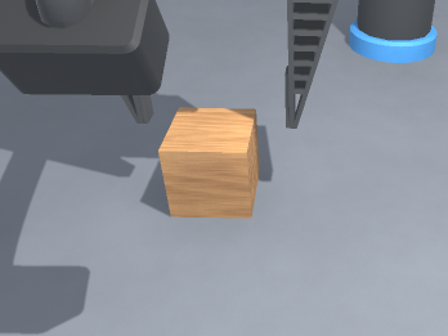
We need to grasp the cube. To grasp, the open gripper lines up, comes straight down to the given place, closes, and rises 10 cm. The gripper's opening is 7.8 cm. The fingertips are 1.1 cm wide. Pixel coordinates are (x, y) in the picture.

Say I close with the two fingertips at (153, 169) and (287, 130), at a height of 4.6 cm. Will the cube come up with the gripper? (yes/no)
no
